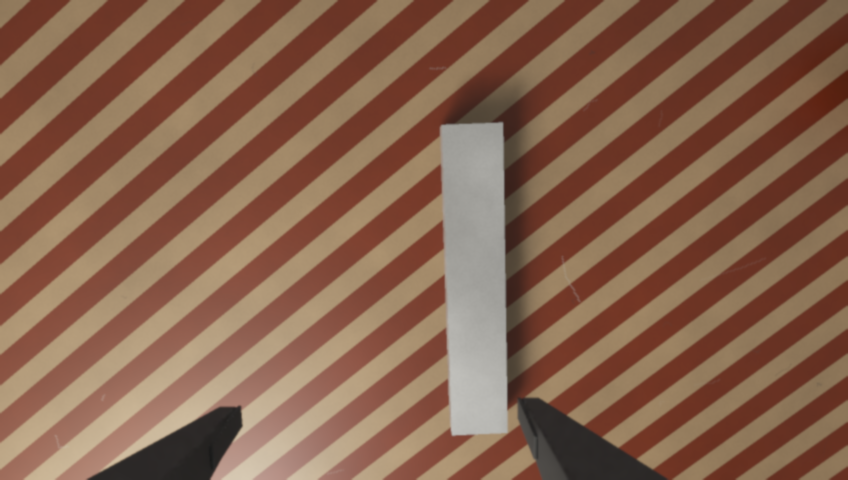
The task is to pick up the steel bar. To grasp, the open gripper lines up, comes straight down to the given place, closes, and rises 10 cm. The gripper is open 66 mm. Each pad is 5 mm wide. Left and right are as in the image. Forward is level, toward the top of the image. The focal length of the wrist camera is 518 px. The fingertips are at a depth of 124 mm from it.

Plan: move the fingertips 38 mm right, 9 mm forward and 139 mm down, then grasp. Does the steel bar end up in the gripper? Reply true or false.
true

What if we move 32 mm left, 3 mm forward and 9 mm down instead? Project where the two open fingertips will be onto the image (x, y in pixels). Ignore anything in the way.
[127, 389] and [387, 381]

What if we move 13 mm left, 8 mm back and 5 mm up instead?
[180, 459] and [466, 450]

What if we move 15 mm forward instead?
[238, 355] and [519, 347]

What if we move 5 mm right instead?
[261, 415] and [536, 407]
